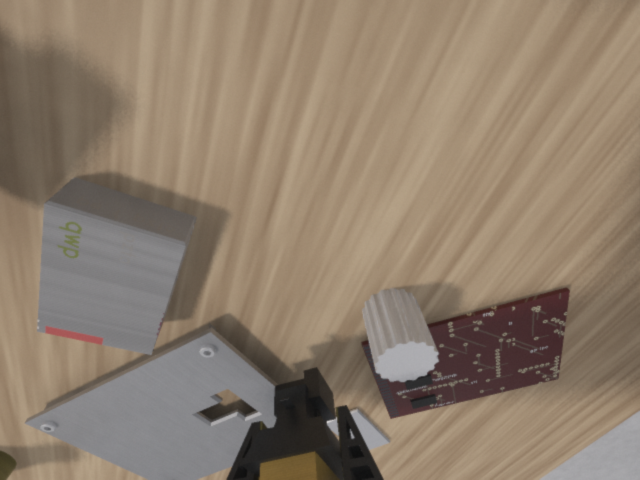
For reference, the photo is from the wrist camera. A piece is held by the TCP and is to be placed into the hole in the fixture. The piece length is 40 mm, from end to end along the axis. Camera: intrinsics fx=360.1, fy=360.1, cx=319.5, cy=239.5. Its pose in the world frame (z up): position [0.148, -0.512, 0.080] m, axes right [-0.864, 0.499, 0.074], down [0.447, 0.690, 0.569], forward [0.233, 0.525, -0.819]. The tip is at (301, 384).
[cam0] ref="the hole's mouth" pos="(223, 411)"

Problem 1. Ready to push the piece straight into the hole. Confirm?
Not yet. Swing the piece's back end 4° nearer to the camera, pivoting on its tip. Twist it 12° anticlockwise, as seen from its back end. Move the piece 26.3 mm to the left and 17.9 mm further from the camera. Then push it straight in.
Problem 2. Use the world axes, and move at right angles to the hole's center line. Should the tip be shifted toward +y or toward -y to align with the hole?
-y
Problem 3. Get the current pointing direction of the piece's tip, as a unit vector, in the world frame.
[-0.03, -0.06, -1.00]
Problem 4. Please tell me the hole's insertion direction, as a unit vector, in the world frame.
[0.00, 0.00, -1.00]
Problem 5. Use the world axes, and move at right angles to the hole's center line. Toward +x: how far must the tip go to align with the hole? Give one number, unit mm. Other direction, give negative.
+31.8
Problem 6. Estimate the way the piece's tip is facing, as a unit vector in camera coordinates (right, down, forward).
[-0.08, -0.63, 0.78]
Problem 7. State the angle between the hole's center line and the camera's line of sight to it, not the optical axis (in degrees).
60°
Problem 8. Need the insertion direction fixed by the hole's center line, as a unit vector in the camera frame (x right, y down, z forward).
[-0.07, -0.57, 0.82]
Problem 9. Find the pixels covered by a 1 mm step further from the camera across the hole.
1.6
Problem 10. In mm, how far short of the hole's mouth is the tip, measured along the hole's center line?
1.0 mm
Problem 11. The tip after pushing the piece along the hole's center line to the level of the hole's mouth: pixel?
(301, 382)
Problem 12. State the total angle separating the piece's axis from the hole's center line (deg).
4°
